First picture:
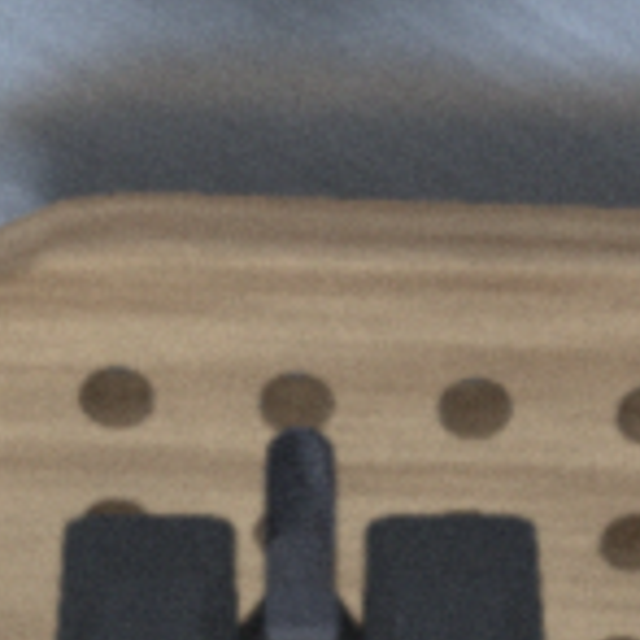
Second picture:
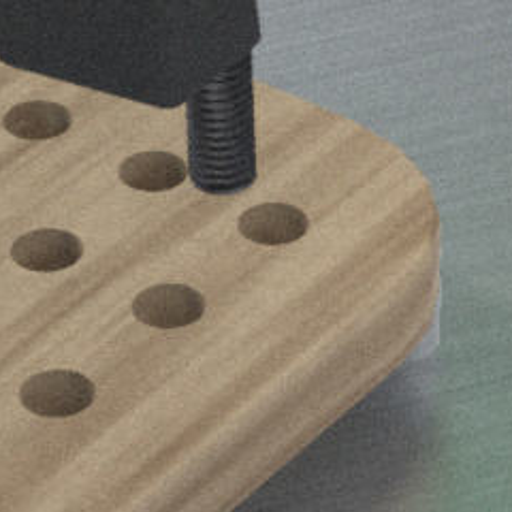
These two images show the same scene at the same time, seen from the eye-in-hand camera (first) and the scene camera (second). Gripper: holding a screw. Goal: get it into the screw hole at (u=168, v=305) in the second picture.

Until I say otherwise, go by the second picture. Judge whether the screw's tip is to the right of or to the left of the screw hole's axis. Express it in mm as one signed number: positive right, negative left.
3.6
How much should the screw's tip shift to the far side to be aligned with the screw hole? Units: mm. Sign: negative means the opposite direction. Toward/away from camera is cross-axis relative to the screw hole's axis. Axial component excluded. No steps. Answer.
3.1
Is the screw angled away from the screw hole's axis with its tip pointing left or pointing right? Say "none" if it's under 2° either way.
none
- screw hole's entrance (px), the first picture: [296, 403]
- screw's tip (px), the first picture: [300, 453]
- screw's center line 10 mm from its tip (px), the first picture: [300, 566]
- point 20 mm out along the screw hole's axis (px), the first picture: [295, 619]
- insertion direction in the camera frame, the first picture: [0.00, -0.65, 0.76]
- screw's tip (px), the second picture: [222, 177]
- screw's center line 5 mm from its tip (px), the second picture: [219, 104]
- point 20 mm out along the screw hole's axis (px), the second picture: [151, 20]
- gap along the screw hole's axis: 11.4 mm
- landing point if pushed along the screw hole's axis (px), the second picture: [229, 334]
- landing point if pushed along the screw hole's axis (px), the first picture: [300, 336]
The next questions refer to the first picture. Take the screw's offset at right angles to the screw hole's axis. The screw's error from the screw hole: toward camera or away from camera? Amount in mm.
Toward camera, 4.7 mm.
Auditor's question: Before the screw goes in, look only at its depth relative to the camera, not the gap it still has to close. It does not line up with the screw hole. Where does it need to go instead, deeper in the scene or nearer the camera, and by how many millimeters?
Deeper in the scene, 4.7 mm
